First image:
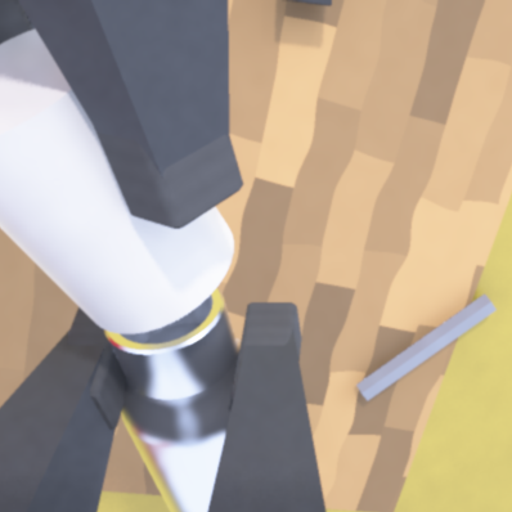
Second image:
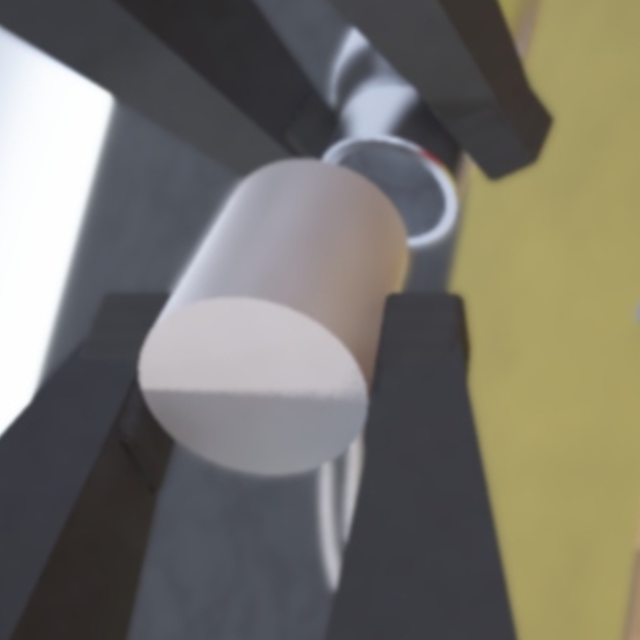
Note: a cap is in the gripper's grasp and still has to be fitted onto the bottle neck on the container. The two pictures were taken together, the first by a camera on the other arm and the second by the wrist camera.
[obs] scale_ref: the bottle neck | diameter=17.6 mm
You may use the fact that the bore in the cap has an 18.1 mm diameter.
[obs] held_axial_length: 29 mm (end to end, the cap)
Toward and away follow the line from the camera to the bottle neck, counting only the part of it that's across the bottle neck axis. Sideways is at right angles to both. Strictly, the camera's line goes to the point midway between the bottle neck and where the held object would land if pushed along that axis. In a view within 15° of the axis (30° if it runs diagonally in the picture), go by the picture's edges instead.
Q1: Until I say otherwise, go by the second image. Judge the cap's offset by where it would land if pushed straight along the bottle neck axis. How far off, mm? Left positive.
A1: 6 mm

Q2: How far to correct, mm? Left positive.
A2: -6 mm

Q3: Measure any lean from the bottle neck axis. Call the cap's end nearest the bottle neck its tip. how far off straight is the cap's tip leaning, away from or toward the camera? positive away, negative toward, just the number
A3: +15°

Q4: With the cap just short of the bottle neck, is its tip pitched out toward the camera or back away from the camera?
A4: Back away from the camera

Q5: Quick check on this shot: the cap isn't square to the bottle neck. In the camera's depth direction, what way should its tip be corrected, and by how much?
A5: Toward the camera, 15°
